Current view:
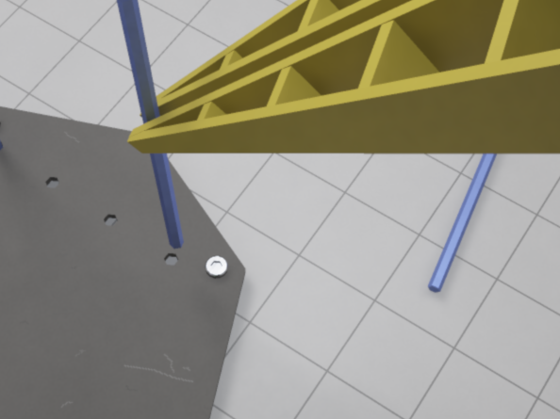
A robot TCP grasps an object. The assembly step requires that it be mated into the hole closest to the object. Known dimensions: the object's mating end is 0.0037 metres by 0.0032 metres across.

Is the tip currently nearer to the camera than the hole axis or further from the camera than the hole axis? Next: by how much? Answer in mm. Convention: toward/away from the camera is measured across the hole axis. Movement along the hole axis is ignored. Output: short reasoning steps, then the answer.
Tip at (176, 243), hole at (171, 259)
Gap along the axis ≈ 11.9 mm
Pushed straight in, it lands at (179, 263)
Its miss has a component of 6.0 px nearer to the camera
Scale that way ≈ 3.29 px/mm
Offset = 6.0 / 3.29 = 1.8 mm
So: Nearer, 1.8 mm
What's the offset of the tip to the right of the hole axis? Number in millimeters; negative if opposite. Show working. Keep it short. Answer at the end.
Tip at (176, 243), hole at (171, 259)
Gap along the axis ≈ 11.9 mm
Pushed straight in, it lands at (179, 263)
Its miss has a component of 7.7 px to the right
Scale that way ≈ 3.68 px/mm
Offset = 7.7 / 3.68 = 2.1 mm
So: 2.1
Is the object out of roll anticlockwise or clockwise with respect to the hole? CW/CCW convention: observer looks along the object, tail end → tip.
Anticlockwise
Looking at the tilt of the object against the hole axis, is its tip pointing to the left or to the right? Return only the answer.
Right
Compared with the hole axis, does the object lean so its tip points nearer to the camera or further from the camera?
Nearer
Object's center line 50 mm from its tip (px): (150, 113)
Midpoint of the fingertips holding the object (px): (143, 128)
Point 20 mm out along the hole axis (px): (165, 223)
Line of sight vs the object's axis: 34°
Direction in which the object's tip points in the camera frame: [0.05, 0.49, 0.87]
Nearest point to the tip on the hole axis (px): (167, 238)
